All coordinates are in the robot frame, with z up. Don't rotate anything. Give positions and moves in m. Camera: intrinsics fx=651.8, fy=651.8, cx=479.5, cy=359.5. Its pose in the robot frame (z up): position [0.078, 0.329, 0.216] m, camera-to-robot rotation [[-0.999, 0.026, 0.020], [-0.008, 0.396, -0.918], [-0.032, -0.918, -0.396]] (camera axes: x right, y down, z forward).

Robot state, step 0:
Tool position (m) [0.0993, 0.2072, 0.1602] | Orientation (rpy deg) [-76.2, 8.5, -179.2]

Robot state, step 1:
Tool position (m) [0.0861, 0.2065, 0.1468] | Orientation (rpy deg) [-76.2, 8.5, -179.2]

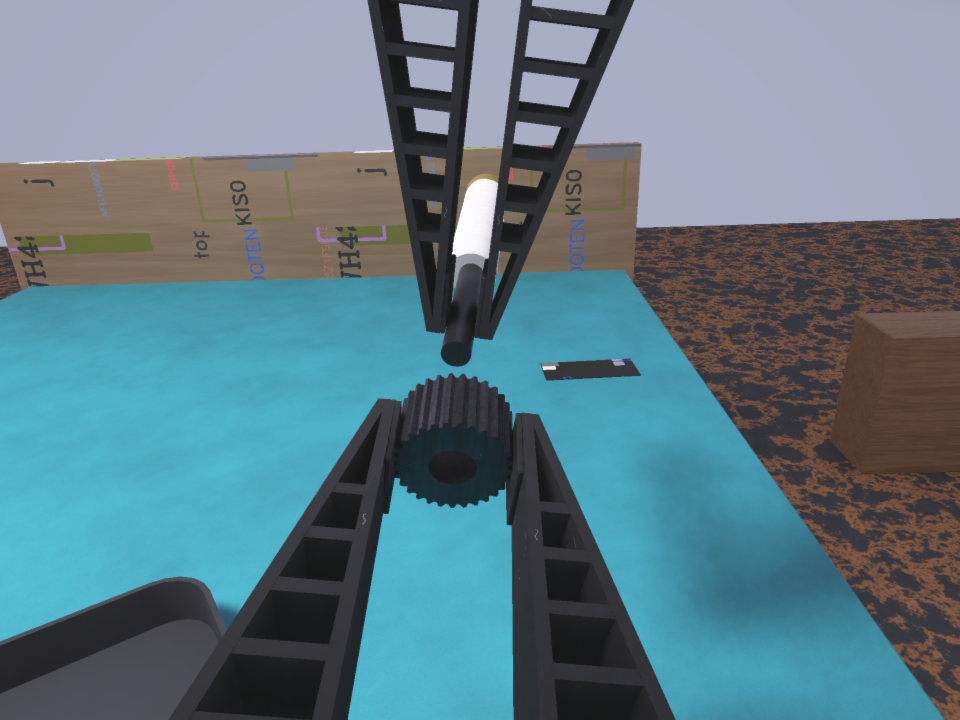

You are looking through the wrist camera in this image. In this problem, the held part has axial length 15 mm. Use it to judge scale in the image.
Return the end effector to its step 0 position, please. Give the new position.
[0.0993, 0.2072, 0.1602]
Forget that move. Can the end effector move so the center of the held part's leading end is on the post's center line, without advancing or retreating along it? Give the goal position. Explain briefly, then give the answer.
Now at [0.0861, 0.2065, 0.1468]
Move by [0.0031, -0.0006, -0.0015]
x: 0.0861 + 0.0031 = 0.0892
y: 0.2065 - 0.0006 = 0.2059
z: 0.1468 - 0.0015 = 0.1453
Final answer: [0.0892, 0.2059, 0.1453]
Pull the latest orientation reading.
[-76.2, 8.5, -179.2]
